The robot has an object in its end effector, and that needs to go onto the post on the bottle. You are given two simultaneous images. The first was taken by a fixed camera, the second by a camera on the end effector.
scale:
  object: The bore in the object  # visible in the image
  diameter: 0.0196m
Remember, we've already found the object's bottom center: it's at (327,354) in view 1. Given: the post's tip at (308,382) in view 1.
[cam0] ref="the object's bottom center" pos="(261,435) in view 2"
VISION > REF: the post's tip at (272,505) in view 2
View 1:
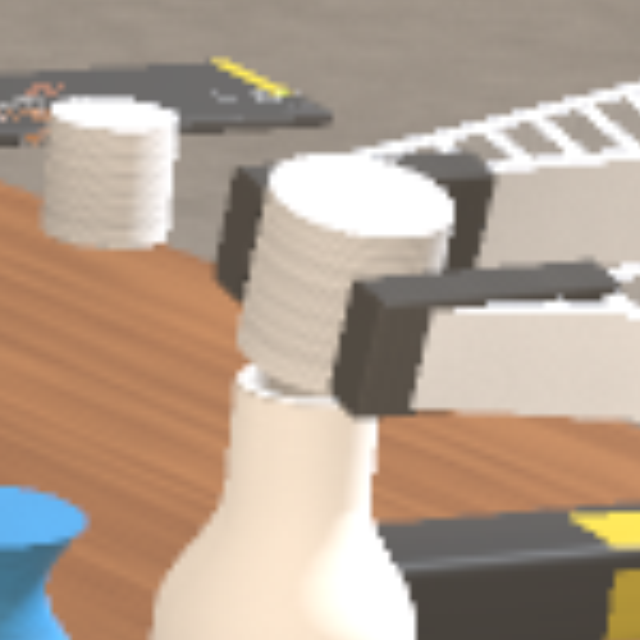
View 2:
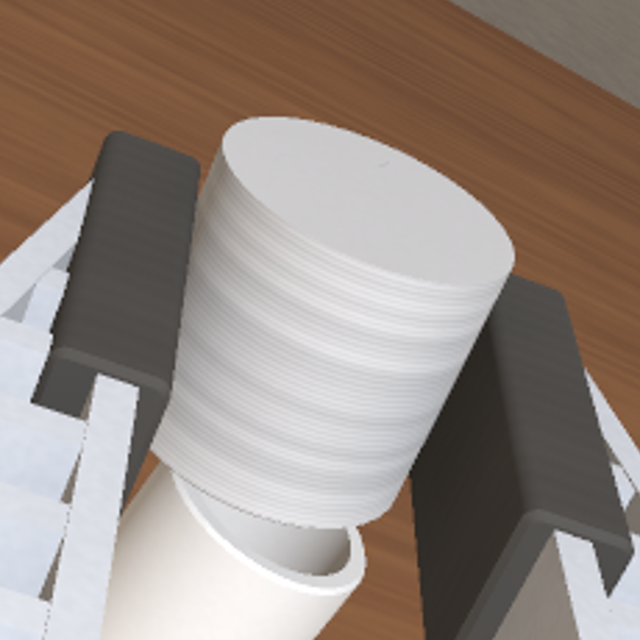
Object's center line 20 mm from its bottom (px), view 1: (358,211)
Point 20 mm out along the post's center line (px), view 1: (324,229)
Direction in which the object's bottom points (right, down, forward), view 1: [-0.13, 0.83, 0.55]
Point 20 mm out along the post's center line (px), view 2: (413,320)
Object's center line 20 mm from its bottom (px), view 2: (359,221)
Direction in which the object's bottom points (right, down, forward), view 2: [-0.37, 0.83, 0.42]
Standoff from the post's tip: 4.9 mm
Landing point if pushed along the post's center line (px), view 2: (228,479)
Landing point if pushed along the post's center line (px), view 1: (323,392)

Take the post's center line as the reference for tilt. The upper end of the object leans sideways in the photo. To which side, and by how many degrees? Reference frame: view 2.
Left, 10.7°

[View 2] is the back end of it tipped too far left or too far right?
left

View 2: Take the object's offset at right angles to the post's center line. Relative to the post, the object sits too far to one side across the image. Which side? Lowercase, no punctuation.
left

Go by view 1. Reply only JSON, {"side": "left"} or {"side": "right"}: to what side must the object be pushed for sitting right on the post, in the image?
{"side": "left"}
